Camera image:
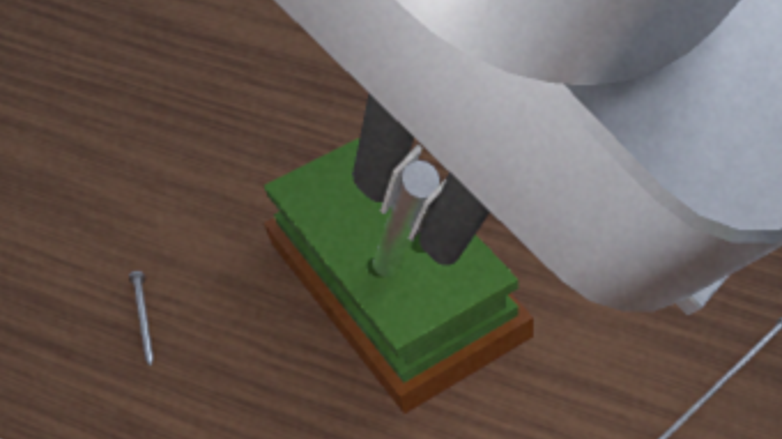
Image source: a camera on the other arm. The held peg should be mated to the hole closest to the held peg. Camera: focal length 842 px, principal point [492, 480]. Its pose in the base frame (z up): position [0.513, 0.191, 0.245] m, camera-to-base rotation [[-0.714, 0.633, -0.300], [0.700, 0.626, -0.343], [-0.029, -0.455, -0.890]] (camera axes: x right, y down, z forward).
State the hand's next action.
Swing the held peg's rear end 10.1 degrees to the left and 27.0 degrees further from the camera, pivoting on its tip. Move the held peg 2.3 mm to the left and 3.1 mm further from the camera. Then slide it straight in.

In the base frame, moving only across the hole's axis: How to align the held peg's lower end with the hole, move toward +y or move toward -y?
-y

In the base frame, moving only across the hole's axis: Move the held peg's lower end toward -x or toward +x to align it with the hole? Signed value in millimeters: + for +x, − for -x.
0.3

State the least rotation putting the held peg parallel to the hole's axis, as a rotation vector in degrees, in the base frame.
[28, -5, 0]

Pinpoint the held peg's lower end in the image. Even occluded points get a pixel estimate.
[386, 263]

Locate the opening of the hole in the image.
[380, 265]

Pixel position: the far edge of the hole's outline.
[377, 254]

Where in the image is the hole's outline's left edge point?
[366, 267]

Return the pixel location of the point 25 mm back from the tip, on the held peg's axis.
[397, 238]

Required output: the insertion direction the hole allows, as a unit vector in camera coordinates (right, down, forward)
[0.03, 0.46, 0.89]

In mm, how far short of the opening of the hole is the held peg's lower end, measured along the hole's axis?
3.7 mm

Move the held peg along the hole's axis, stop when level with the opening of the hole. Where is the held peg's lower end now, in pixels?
[388, 271]

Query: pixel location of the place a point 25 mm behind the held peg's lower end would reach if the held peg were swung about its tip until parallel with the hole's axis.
[375, 206]

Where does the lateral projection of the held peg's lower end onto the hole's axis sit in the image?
[378, 257]
